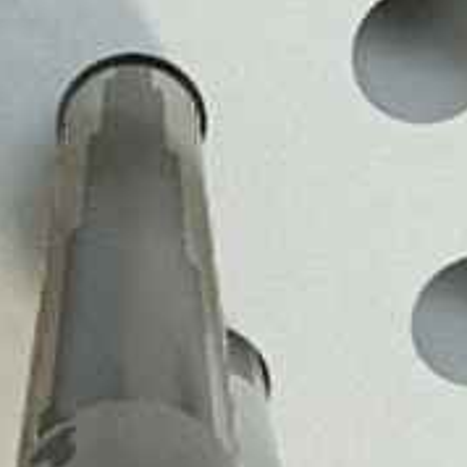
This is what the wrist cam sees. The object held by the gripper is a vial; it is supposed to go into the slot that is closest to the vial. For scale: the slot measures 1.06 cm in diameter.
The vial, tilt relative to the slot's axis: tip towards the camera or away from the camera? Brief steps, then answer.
Tip at (131, 128)
30 mm back along its center line: (130, 303)
If it were straight, that would be at (155, 371)
The difference has a component of 67.3 px towards the camera
At about 17.45 px/mm, that's 67.3 / 17.45 = 3.9 mm
Its tail end leans asin(3.9 / 30) = 7° that way, so its tip points away from the camera
Final answer: Away

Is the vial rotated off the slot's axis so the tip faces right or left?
Right

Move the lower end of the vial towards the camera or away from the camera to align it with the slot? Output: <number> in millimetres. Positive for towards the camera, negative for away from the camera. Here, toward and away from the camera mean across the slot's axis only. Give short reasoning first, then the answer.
Tip at (131, 128), slot at (131, 124)
Gap along the axis ≈ 0.7 mm
Pushed straight in, it lands at (131, 124)
Its miss has a component of 0.2 px away from the camera
Scale that way ≈ 13.44 px/mm
Offset = 0.2 / 13.44 = 0.0 mm
Final answer: 0.0

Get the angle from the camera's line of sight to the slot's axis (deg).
24°
